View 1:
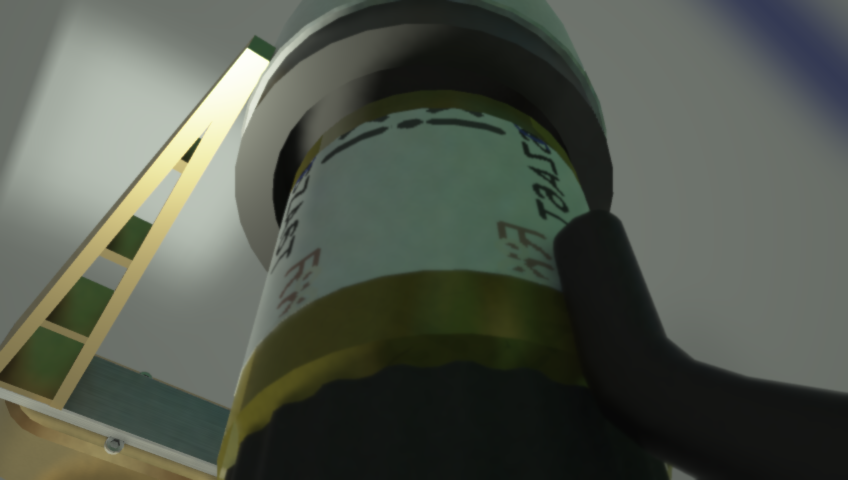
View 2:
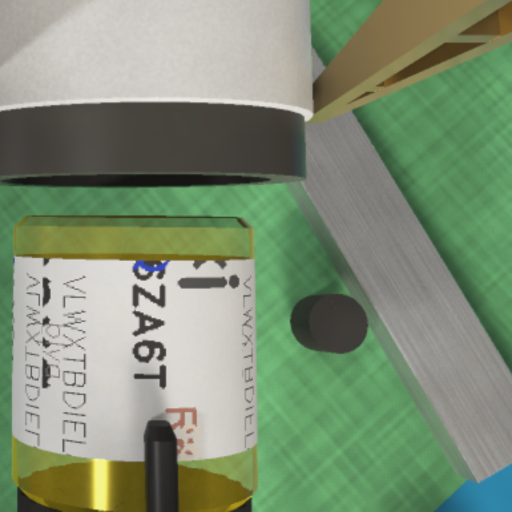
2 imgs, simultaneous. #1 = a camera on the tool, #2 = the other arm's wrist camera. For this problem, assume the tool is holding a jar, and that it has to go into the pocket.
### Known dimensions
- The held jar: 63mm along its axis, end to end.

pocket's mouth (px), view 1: (424, 208)
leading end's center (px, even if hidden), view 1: (435, 217)
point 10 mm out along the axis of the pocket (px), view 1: (424, 243)
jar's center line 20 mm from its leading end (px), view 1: (438, 301)
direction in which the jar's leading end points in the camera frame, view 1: [-0.02, -0.59, 0.80]
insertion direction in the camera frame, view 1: [-0.01, -0.59, 0.81]
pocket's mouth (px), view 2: (133, 181)
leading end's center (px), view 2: (132, 216)
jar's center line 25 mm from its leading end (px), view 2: (132, 347)
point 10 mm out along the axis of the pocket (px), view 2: (133, 233)
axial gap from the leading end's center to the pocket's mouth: 6.8 mm
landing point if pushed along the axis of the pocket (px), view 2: (131, 182)
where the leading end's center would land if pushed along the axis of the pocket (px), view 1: (435, 194)

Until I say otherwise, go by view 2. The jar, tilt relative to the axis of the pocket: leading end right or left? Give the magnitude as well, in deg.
0 deg

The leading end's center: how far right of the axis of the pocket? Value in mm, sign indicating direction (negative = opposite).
-0.3

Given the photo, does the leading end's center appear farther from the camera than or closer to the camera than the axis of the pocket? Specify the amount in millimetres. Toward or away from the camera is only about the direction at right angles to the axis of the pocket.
3.3 mm farther

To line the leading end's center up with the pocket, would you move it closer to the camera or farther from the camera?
closer

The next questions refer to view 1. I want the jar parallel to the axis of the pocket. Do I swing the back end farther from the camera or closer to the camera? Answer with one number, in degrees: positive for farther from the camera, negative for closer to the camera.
0
